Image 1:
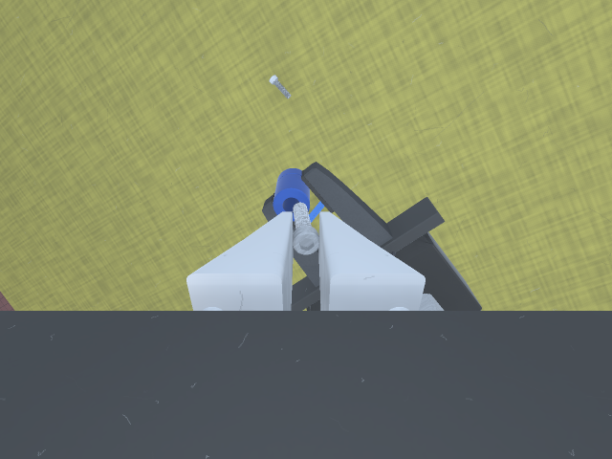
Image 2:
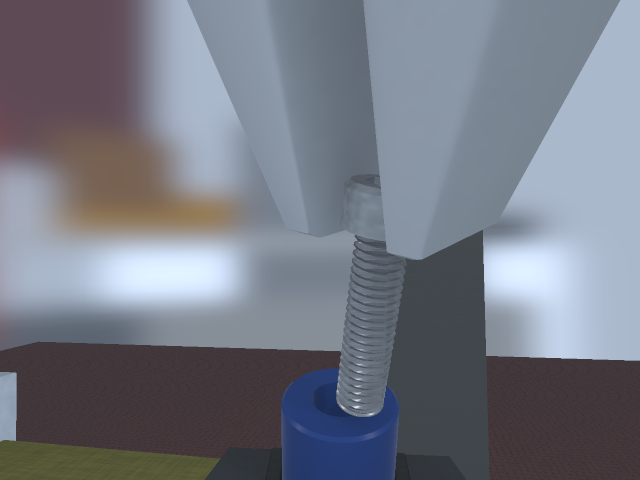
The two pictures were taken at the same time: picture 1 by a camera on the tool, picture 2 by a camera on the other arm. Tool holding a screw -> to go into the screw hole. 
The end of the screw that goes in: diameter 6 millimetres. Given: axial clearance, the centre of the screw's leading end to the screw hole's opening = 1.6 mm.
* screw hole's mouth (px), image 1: (291, 205)
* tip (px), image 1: (300, 208)
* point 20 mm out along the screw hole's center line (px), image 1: (289, 230)
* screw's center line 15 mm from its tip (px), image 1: (303, 226)
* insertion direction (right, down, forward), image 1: [0.00, -0.50, 0.87]
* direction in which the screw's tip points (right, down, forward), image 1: [-0.10, -0.50, 0.86]
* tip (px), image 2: (359, 401)
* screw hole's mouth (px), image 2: (340, 398)
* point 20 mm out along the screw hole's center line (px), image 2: (344, 250)
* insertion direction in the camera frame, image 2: [-0.01, 0.97, 0.26]
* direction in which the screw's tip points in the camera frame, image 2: [-0.09, 0.94, 0.32]
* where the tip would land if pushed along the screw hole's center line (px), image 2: (358, 412)
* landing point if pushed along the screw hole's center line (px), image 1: (300, 206)

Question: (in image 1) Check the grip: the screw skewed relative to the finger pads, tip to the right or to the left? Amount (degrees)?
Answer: left, 5.8°

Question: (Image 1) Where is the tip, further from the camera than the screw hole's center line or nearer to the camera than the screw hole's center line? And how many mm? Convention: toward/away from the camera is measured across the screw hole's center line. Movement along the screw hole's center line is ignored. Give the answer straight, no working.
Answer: further, 0.4 mm

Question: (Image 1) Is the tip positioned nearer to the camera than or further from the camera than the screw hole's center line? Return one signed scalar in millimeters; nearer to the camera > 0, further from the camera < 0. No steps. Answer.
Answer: -0.4

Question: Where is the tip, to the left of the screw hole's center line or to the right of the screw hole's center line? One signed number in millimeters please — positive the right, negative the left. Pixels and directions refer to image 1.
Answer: 3.5

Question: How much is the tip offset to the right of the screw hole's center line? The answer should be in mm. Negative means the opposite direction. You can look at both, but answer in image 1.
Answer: 3.5

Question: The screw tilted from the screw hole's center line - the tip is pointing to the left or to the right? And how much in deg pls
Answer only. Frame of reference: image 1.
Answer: left, 5.8°

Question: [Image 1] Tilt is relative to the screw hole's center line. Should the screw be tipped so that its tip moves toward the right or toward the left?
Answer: Its tip should move toward the right.
